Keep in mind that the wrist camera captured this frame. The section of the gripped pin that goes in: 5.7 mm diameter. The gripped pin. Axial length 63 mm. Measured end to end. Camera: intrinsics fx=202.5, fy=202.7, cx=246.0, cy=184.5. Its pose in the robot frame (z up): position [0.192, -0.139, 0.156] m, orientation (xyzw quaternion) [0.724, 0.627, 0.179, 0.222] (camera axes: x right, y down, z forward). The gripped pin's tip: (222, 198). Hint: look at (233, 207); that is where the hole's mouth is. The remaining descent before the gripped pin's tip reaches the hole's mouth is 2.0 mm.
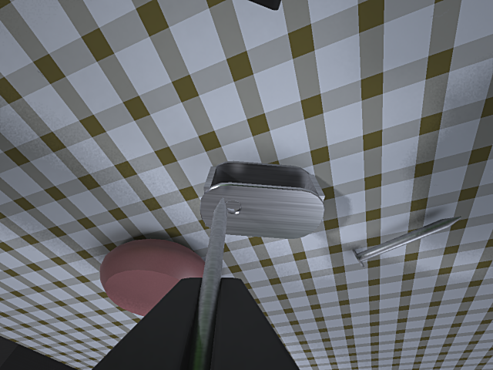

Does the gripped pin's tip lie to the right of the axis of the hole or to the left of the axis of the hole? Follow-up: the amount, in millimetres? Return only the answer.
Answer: left, 5.4 mm
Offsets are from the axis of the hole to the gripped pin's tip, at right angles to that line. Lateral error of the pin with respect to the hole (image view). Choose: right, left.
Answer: Left
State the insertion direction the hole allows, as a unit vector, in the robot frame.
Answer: [0.00, 0.00, -1.00]
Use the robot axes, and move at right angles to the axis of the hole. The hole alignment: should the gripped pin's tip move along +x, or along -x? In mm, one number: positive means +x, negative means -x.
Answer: 7.3
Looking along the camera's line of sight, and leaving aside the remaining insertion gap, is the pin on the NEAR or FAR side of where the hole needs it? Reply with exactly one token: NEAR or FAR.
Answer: NEAR
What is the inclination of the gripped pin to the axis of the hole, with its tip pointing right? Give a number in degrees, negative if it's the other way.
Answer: -2
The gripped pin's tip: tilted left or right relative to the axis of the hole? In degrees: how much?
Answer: left, 2°
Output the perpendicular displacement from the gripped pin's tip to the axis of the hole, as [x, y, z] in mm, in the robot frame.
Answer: [7.3, 3.2, 0.0]
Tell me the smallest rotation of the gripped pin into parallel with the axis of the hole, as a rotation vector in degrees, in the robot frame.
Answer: [0, -6, 0]
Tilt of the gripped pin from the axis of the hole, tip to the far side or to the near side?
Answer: near side
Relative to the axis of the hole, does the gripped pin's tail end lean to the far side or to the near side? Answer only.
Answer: far side
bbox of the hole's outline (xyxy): [225, 200, 241, 213]
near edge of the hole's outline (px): (234, 201)
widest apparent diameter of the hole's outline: 16 px
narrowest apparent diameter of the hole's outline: 12 px
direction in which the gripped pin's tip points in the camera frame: [0.00, -0.63, 0.77]
